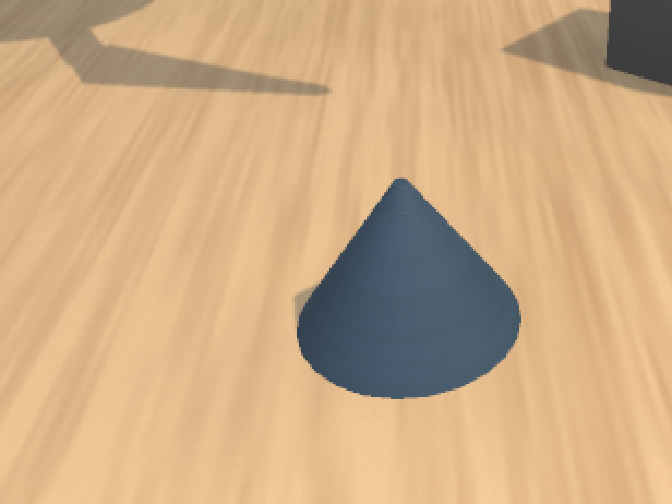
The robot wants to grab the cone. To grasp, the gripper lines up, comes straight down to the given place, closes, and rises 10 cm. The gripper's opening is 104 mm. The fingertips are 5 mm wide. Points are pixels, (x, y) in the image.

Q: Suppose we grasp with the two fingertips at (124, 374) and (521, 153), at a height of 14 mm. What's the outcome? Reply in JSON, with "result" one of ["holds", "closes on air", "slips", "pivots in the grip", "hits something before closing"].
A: {"result": "slips"}
